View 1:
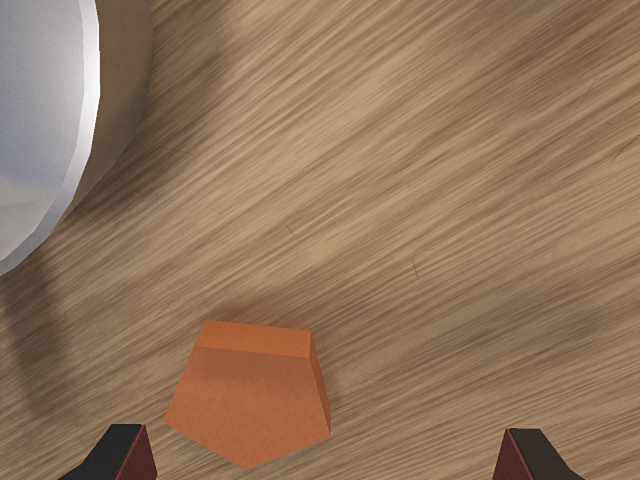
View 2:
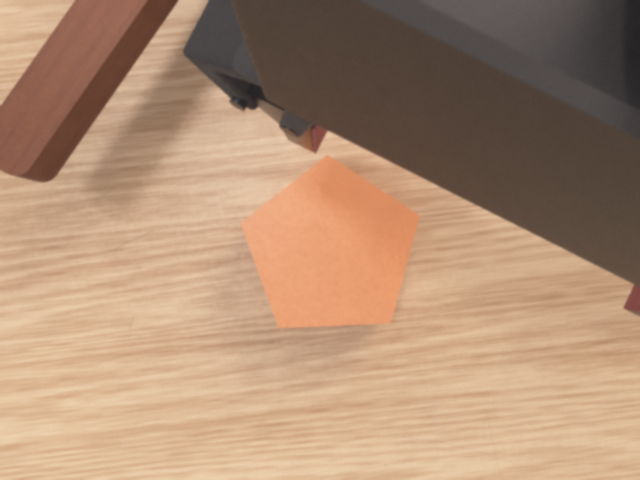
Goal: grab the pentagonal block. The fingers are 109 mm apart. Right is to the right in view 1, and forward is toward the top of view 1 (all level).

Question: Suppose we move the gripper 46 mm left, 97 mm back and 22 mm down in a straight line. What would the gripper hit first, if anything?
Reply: Nothing
